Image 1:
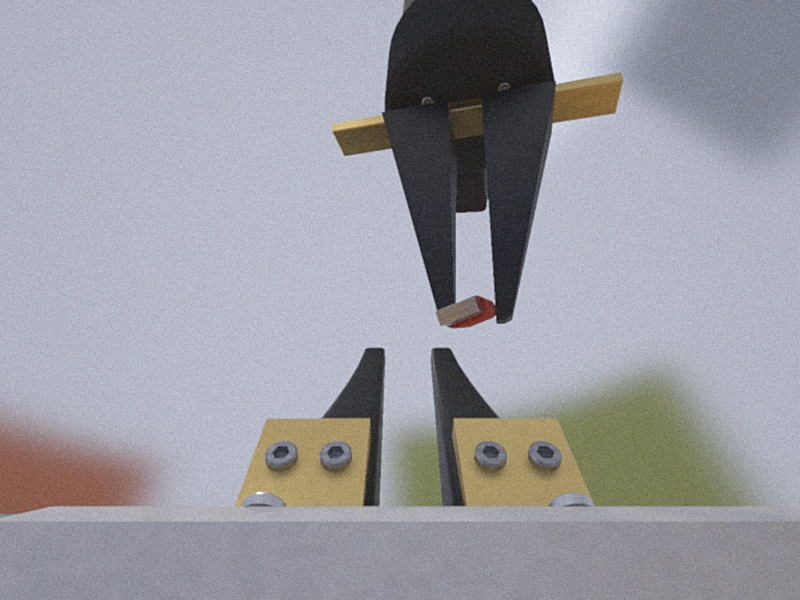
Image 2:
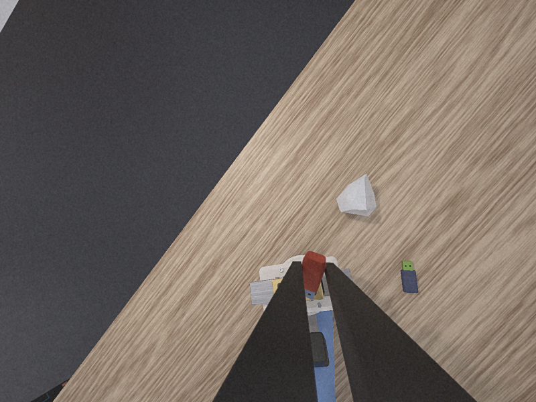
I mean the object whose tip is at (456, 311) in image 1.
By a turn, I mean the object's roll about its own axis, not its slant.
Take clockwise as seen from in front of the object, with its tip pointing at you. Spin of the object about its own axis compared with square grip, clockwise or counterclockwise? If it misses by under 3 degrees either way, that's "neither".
Counterclockwise
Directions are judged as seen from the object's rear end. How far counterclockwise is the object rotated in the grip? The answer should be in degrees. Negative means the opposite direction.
-18
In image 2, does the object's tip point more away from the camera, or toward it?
Away
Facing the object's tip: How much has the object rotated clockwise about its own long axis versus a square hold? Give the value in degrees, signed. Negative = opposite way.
-18
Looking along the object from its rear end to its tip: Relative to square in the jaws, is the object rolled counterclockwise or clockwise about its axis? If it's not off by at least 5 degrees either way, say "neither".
Clockwise
